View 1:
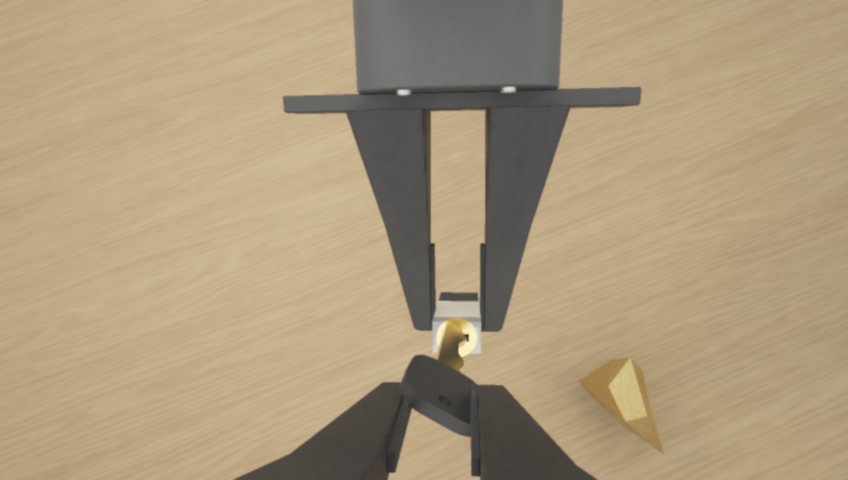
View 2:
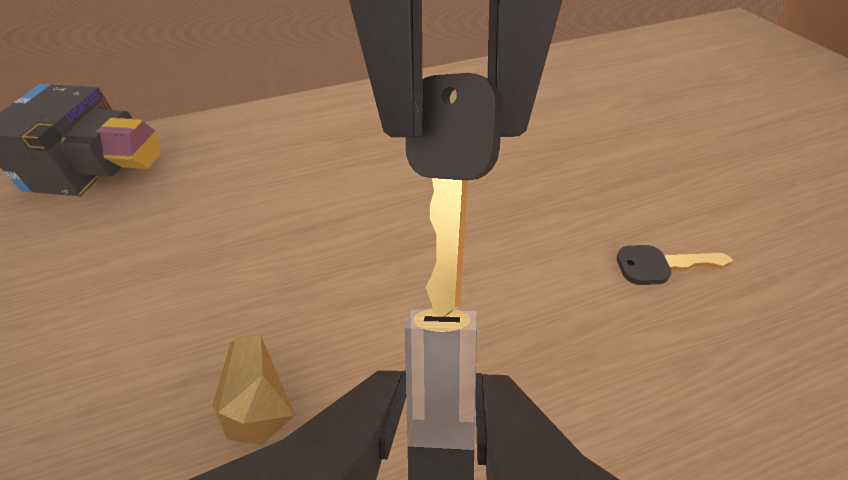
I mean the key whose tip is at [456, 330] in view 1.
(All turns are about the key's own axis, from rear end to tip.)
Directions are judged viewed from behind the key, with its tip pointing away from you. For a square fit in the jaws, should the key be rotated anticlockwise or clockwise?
Anticlockwise
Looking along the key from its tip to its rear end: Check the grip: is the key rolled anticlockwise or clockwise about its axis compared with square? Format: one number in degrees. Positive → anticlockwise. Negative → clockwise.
28.7
